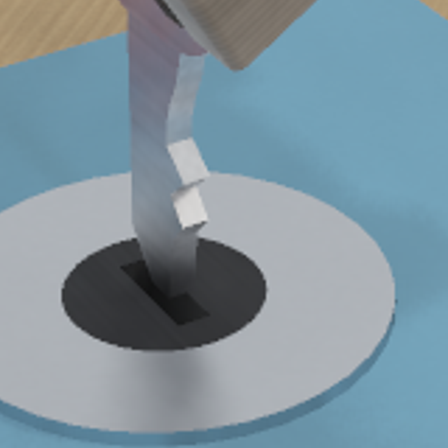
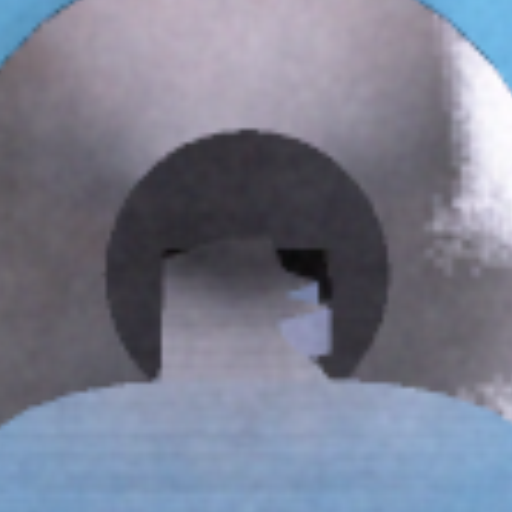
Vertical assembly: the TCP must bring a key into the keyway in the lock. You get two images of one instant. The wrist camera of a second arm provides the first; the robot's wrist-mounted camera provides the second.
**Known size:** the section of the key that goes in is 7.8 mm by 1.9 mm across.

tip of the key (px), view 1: (173, 285)
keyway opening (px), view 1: (164, 291)
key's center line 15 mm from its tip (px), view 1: (169, 88)
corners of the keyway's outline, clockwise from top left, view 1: (119, 267), (150, 257), (210, 315), (178, 326)
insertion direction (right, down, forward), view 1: [0.00, 0.95, 0.32]
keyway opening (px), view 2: (247, 273)
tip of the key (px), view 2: (245, 259)
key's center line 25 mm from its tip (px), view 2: (260, 470)
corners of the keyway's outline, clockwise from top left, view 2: (162, 248), (332, 248), (332, 299), (162, 299)
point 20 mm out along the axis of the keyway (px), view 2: (258, 437)
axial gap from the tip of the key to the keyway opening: 0.2 mm
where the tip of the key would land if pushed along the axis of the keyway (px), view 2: (245, 258)
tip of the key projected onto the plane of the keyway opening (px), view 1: (173, 287)

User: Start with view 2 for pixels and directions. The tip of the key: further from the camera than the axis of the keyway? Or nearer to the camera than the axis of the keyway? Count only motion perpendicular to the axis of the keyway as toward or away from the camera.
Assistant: nearer

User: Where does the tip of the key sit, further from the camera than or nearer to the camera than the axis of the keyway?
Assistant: nearer
